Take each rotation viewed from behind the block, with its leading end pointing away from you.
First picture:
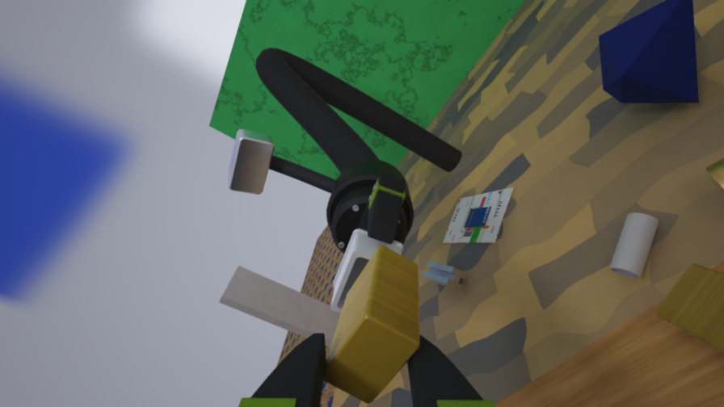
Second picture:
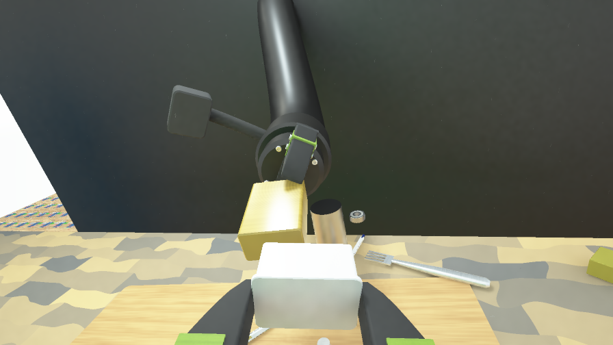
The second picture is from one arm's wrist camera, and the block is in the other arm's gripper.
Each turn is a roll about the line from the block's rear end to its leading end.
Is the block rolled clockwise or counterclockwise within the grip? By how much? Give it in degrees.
clockwise, 29°
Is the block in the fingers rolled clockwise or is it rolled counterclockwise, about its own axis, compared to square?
clockwise
